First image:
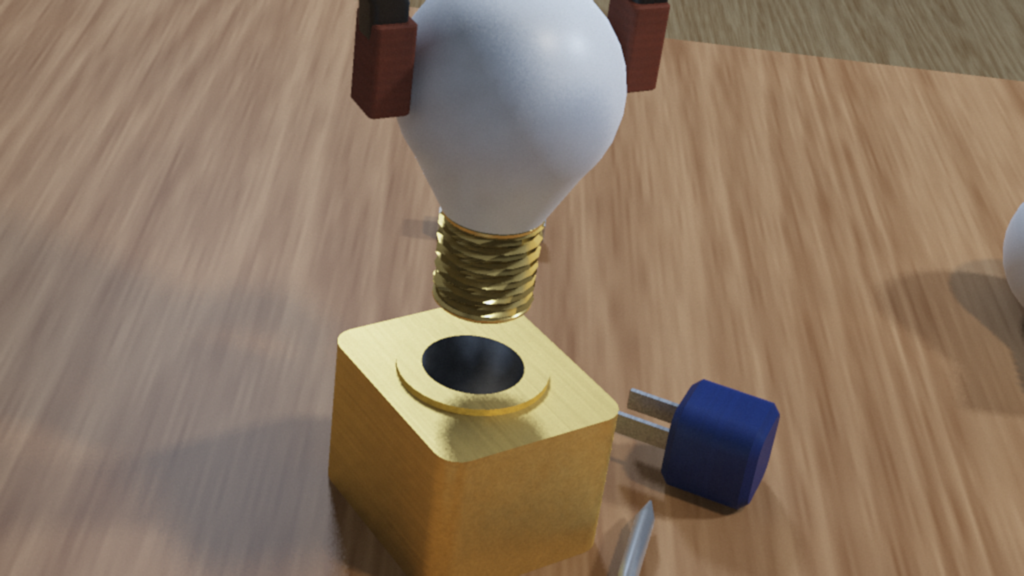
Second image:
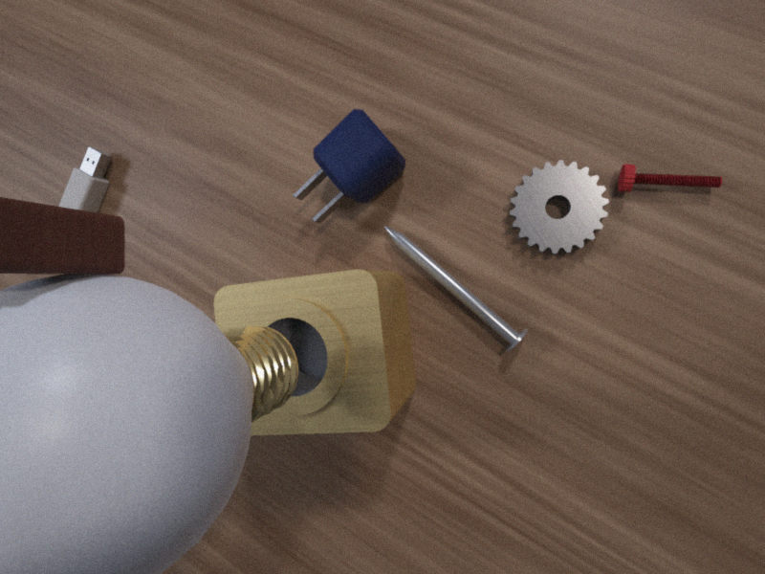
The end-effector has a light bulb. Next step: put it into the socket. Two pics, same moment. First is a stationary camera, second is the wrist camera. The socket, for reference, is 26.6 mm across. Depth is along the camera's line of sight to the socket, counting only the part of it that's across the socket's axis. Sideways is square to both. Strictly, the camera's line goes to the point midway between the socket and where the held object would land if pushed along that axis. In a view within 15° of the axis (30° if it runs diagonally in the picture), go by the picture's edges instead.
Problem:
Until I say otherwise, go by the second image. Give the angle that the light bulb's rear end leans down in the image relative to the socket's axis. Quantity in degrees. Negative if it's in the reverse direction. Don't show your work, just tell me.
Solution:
0
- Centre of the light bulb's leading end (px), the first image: (481, 298)
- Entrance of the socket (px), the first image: (473, 363)
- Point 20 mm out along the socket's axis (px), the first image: (481, 297)
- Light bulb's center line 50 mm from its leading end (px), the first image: (505, 117)
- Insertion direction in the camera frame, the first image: [-0.12, 0.85, 0.52]
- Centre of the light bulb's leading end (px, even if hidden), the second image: (260, 367)
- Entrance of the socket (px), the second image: (290, 357)
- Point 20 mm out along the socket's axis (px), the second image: (260, 368)
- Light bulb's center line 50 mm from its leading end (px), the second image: (126, 415)
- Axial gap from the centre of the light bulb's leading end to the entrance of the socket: 19.9 mm
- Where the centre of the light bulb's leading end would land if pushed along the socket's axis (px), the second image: (290, 357)
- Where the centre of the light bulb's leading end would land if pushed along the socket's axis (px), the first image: (473, 363)
